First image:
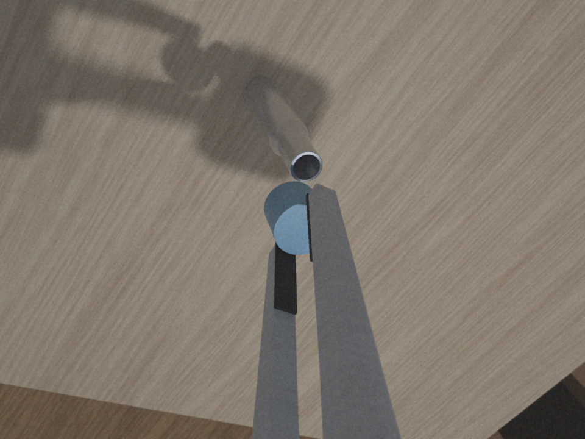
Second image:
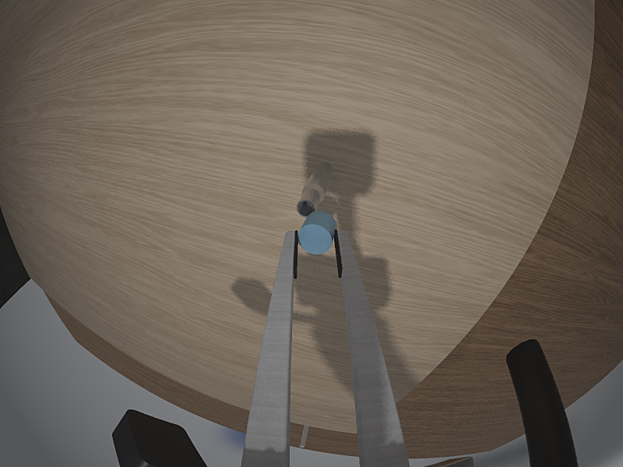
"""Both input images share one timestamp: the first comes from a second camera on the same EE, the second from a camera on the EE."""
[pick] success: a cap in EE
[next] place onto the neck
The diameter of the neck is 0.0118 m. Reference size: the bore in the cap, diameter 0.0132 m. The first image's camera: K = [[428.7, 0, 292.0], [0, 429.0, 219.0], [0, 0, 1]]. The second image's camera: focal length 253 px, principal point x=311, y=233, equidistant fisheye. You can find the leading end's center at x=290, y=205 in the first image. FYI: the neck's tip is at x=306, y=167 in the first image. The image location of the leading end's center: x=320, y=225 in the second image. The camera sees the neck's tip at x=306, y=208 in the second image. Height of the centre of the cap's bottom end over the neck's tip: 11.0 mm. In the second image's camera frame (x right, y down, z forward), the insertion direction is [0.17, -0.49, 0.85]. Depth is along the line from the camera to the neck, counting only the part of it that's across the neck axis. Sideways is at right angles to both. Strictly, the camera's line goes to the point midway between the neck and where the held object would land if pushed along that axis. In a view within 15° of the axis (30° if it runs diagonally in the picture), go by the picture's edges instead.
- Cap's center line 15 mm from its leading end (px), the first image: x=303, y=229
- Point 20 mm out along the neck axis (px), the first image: x=324, y=196
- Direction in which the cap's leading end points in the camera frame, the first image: [-0.25, -0.49, 0.84]
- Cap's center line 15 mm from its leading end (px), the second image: x=314, y=239
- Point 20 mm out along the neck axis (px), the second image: x=298, y=224
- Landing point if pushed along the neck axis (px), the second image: x=323, y=216
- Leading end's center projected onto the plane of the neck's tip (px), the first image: x=282, y=189
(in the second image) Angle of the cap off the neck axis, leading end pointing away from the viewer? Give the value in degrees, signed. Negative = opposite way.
-3
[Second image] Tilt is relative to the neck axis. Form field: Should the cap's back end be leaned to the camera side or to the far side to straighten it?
The back end should be leaned 3° to the camera side.
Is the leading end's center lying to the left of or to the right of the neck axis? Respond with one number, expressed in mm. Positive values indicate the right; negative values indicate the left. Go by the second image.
+11.3
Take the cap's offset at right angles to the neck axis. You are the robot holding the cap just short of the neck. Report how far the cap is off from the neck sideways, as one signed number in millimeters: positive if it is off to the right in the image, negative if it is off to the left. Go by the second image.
+11.3 mm
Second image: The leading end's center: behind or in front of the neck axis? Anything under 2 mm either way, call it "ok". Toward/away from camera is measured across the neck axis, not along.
ok
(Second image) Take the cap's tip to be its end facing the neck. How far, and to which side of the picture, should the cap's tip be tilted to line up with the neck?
3° to the left
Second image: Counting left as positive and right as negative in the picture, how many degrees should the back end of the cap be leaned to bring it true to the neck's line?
-3°
